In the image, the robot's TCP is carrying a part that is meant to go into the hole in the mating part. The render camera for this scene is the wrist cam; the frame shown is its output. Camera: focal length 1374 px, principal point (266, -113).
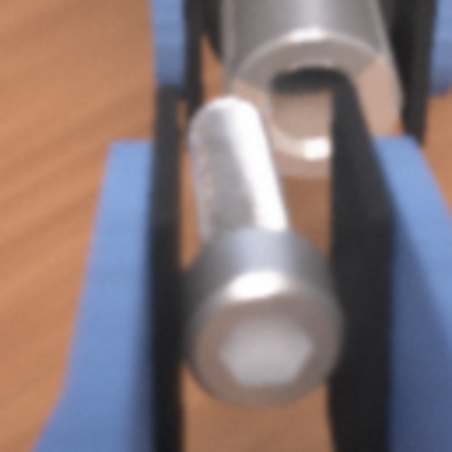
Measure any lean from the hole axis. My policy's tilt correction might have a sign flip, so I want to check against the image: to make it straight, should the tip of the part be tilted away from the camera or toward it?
The tip should be tilted toward the camera.
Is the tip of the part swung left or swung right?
It's swung left.
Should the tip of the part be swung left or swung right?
It should be swung right.
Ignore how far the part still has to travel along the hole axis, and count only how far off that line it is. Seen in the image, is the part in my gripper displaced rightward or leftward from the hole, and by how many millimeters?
Leftward, 6.3 mm
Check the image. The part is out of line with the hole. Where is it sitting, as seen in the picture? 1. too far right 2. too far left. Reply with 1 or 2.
2
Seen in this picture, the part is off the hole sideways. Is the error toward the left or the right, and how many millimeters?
Toward the left, 6.3 mm
